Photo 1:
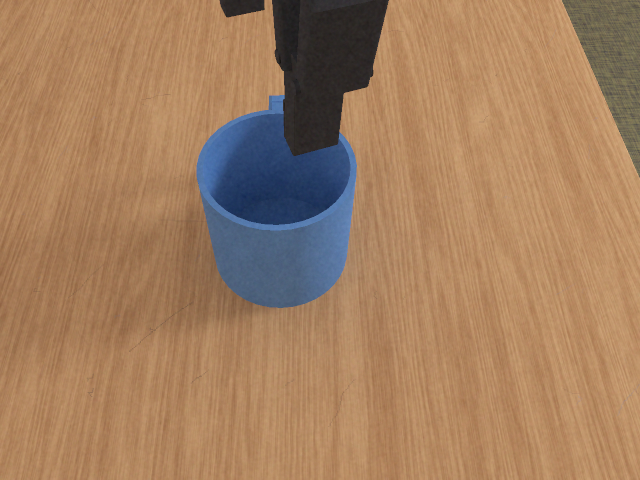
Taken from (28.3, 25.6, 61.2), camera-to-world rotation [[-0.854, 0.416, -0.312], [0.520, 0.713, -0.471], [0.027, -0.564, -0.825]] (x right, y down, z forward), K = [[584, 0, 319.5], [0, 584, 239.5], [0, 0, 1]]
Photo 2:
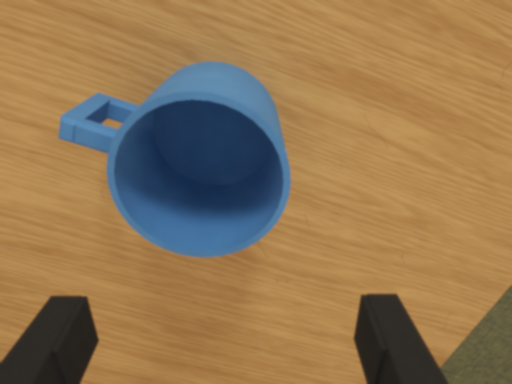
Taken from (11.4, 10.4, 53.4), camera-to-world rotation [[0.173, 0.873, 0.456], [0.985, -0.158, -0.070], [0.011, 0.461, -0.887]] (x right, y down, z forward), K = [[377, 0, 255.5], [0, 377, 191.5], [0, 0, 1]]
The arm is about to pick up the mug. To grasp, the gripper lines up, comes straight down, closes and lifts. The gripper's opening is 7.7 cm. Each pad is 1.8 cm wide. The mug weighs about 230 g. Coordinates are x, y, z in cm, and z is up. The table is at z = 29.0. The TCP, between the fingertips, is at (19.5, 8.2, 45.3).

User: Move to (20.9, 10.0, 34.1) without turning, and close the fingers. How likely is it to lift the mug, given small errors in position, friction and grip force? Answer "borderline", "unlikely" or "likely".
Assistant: likely
